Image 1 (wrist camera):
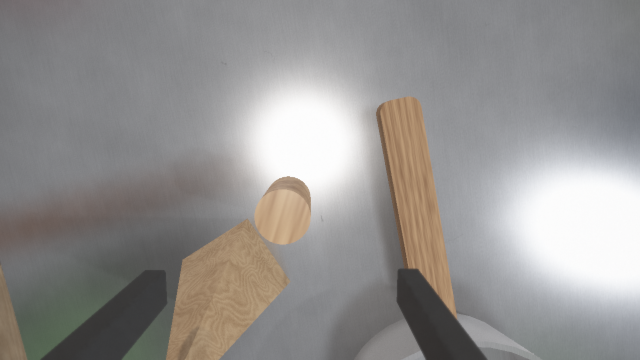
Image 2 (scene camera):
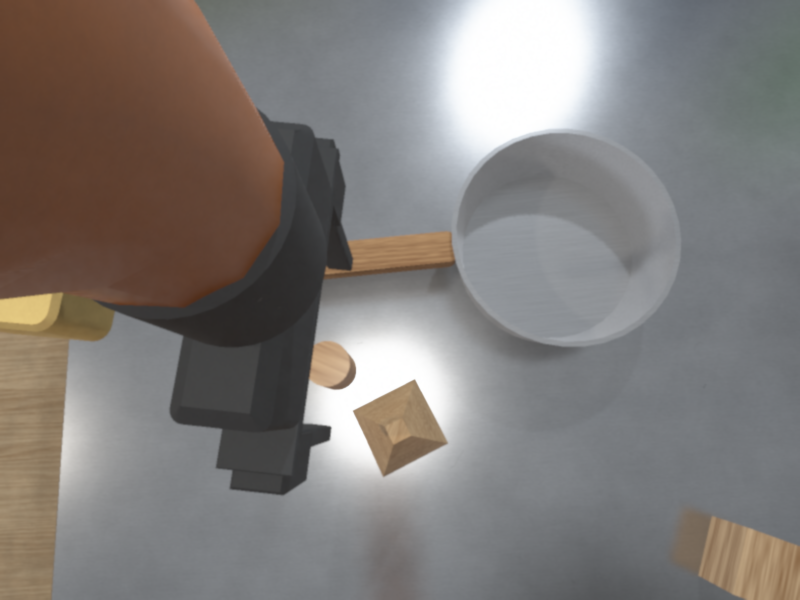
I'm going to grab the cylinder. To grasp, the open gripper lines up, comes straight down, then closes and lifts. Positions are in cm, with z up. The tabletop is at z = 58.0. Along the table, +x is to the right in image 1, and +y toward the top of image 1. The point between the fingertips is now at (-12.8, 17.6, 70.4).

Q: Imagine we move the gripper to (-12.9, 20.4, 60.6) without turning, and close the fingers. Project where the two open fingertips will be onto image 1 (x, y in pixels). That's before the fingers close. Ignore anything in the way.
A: (221, 176) and (359, 176)

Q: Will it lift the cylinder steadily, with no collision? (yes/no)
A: no
